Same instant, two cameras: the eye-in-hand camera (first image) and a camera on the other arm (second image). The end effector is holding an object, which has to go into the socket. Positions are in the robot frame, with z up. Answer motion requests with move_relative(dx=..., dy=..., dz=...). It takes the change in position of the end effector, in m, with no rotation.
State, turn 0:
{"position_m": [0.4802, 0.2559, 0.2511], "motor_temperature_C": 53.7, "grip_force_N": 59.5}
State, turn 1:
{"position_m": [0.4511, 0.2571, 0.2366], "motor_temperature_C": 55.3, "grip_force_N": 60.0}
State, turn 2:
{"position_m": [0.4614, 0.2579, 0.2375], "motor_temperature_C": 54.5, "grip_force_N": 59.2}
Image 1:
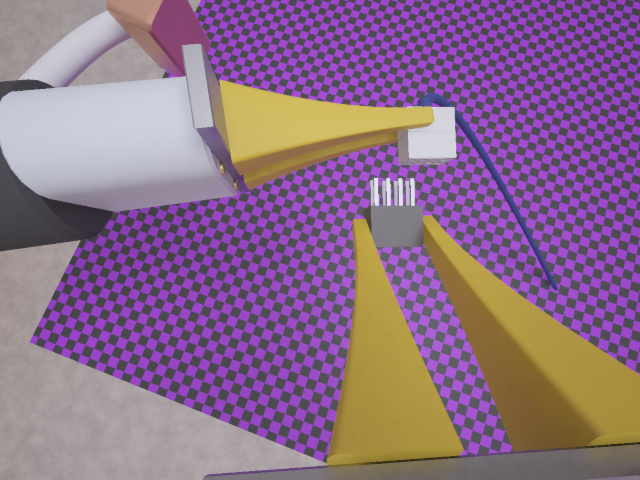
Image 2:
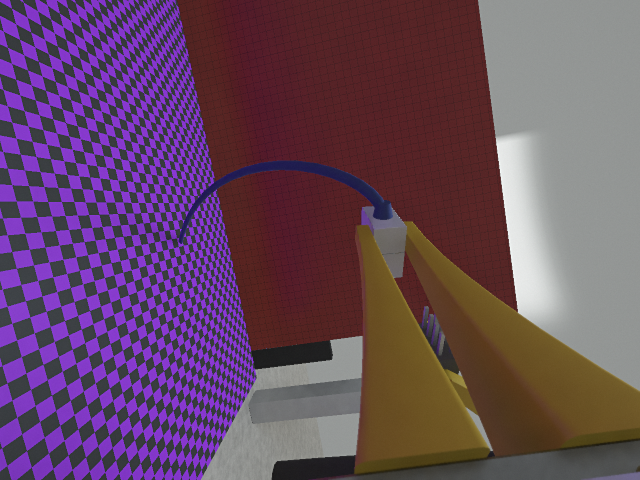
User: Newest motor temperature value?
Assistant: 54.5 C
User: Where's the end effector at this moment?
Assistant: [0.4614, 0.2579, 0.2375]
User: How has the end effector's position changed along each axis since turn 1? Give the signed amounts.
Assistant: [0.0103, 0.0008, 0.0009]
